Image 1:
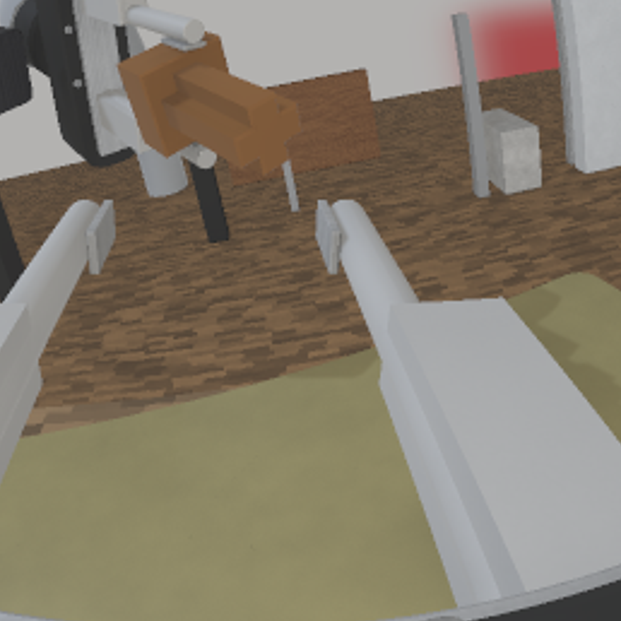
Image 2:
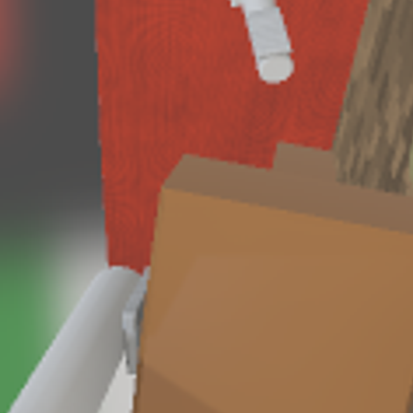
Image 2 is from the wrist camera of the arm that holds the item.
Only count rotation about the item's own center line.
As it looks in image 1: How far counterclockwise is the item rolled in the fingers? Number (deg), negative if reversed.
11.0
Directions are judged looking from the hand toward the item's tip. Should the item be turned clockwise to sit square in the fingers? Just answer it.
no
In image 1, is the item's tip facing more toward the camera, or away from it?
toward
